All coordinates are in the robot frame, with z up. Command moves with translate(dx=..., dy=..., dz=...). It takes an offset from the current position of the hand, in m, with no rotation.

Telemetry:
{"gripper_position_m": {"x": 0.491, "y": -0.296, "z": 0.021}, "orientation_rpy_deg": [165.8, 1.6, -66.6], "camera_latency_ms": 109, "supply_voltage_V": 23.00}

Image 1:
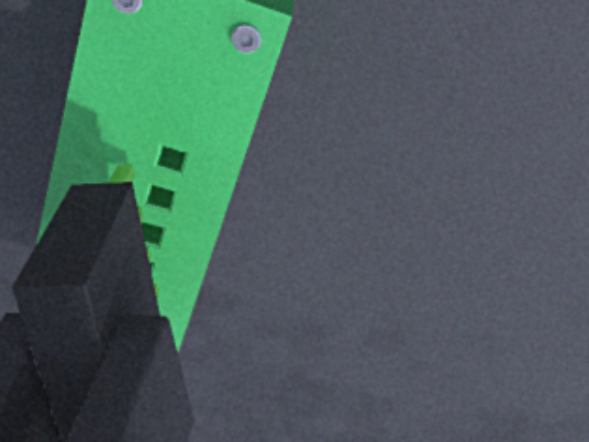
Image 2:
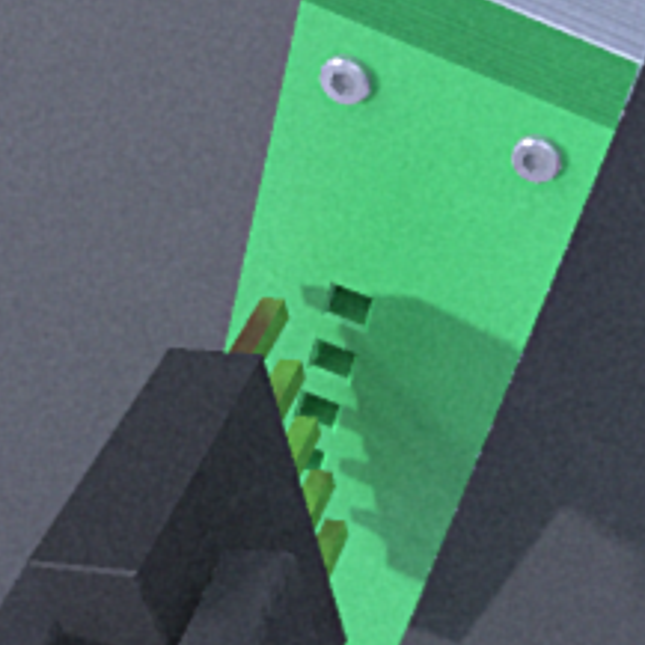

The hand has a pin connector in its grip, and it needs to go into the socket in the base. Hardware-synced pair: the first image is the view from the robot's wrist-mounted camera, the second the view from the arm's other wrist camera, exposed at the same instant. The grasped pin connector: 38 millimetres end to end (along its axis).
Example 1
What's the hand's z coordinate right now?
0.021
